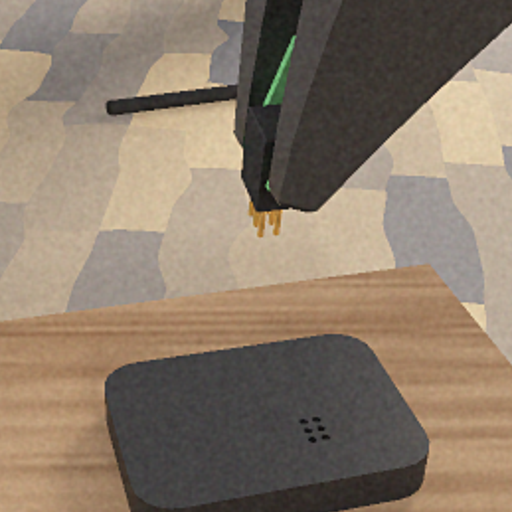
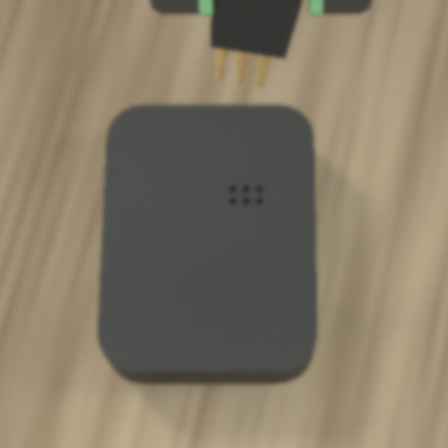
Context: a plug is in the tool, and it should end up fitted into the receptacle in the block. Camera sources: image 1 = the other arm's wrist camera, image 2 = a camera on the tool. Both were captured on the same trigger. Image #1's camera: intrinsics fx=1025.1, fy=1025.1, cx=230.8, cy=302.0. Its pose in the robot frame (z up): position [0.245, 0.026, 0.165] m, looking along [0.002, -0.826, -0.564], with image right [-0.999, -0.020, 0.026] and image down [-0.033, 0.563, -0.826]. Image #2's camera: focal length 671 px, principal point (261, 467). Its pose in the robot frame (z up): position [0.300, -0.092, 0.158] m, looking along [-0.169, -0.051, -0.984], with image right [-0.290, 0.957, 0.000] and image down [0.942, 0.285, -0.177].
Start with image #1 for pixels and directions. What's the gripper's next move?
Swing the plug's upper end 3.9° left and 10.6° to the far side, pivoting on its bottom. Move the plug 11.1 mm right and 4.4 mm to the far side. Then slide it straight in.
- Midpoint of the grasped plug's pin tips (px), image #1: (263, 223)
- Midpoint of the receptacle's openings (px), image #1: (314, 429)
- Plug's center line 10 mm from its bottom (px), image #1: (270, 173)
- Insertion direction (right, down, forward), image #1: [-0.03, 0.83, 0.56]
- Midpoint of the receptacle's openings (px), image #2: (246, 194)
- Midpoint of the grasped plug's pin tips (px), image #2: (239, 71)
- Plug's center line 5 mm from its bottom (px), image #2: (246, 39)
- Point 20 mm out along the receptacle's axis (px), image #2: (243, 123)
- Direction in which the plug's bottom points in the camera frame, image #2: [-0.20, 0.17, 0.97]
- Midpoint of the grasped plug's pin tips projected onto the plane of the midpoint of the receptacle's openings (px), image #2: (246, 252)
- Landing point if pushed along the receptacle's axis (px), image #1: (252, 440)
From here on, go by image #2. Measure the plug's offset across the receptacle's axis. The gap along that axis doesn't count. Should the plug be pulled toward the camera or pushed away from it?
pushed
